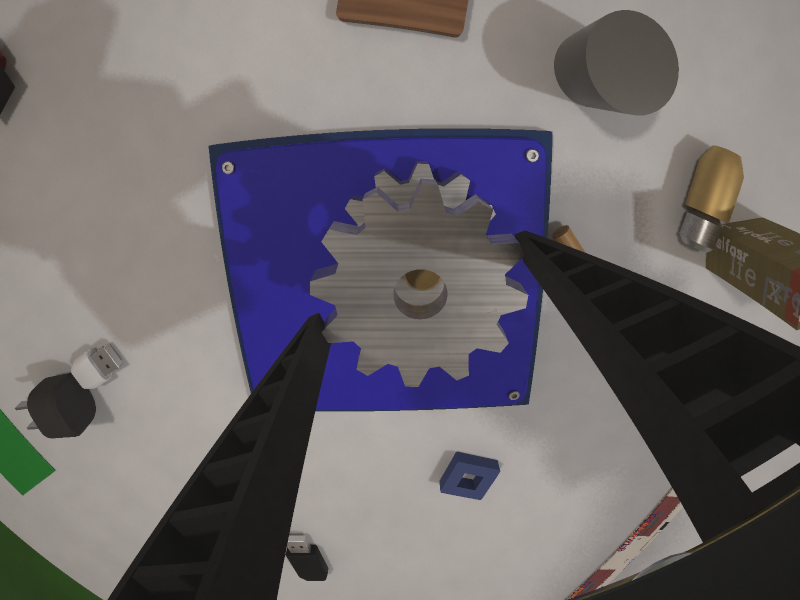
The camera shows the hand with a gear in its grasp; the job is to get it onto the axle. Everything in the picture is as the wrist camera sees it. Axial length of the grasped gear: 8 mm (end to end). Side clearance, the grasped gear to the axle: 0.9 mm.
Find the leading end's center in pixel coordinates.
(419, 282)
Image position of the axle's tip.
(422, 272)
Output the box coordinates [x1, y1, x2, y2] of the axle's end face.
[405, 256, 440, 289]
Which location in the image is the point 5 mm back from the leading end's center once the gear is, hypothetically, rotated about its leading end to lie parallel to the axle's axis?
(419, 289)
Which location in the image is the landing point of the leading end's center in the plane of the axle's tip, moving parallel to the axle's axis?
(418, 273)
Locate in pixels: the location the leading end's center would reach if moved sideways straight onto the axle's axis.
(424, 281)
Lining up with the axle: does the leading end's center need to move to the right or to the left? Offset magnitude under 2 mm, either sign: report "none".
none
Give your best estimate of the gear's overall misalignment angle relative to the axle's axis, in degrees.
0°
